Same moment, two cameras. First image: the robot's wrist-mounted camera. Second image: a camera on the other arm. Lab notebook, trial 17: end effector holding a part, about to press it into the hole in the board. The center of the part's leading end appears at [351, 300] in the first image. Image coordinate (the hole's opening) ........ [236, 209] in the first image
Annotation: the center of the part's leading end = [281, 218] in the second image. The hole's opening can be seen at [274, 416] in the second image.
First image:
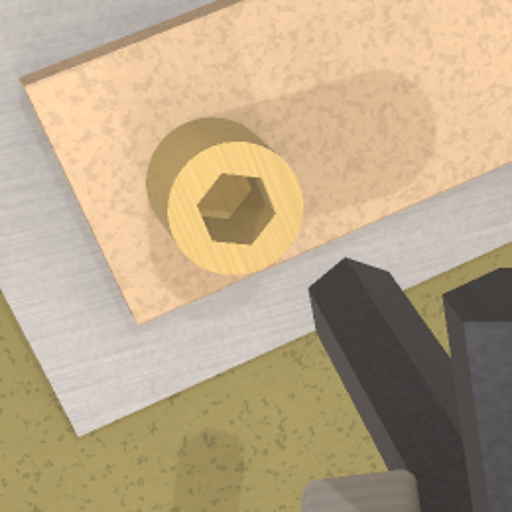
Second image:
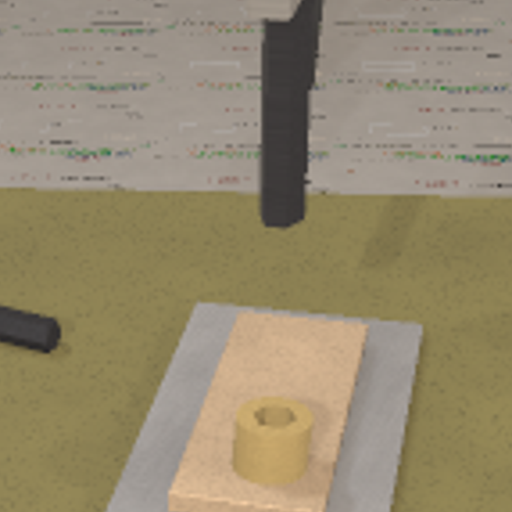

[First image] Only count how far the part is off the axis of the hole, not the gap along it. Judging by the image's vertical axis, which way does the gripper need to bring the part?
Down

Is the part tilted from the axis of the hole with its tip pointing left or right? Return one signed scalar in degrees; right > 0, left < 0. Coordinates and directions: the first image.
6.8

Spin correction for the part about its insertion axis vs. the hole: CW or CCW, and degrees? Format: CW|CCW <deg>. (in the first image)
CCW 10.9

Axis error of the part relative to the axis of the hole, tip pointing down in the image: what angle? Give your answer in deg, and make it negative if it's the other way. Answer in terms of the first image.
1.4

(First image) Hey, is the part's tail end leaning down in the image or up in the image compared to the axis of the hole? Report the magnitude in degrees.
1.4° up

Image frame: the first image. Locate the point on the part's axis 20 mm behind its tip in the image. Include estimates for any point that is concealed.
[398, 377]

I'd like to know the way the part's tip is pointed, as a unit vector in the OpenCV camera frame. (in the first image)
[-0.33, -0.43, 0.84]

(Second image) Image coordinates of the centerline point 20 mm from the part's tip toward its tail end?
[284, 115]

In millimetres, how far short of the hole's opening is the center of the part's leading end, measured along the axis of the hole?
41.5 mm

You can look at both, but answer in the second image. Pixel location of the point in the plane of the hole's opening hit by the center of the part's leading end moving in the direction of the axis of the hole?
[261, 411]

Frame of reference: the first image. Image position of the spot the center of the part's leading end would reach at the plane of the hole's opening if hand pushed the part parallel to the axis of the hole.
[238, 182]
